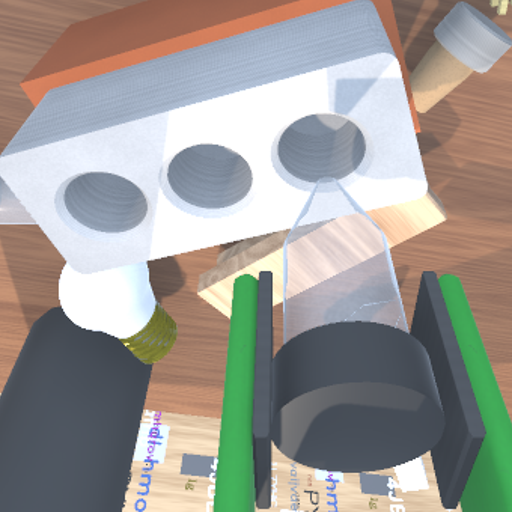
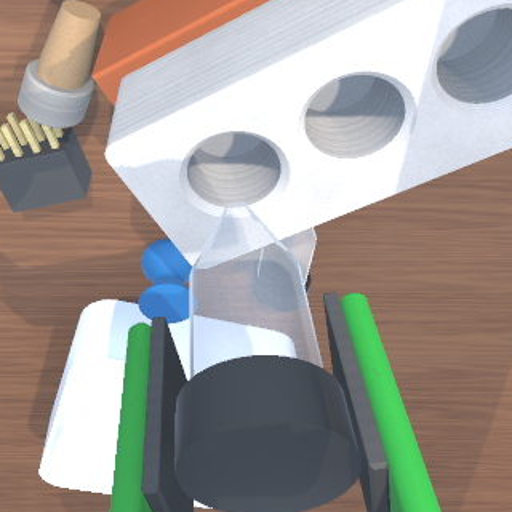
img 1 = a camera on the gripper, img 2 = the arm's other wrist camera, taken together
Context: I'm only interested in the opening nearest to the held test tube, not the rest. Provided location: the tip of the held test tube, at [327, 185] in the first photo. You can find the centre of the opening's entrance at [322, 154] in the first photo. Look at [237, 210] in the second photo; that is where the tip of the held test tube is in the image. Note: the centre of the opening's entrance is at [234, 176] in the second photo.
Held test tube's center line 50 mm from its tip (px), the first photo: [352, 394]
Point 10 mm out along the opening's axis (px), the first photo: [325, 179]
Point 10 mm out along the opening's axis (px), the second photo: [237, 203]
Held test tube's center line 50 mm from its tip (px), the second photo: [263, 433]
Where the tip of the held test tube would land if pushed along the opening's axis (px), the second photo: [233, 177]
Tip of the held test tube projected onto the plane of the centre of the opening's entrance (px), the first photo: [323, 154]
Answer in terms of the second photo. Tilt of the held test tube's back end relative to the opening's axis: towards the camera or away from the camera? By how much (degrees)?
0°
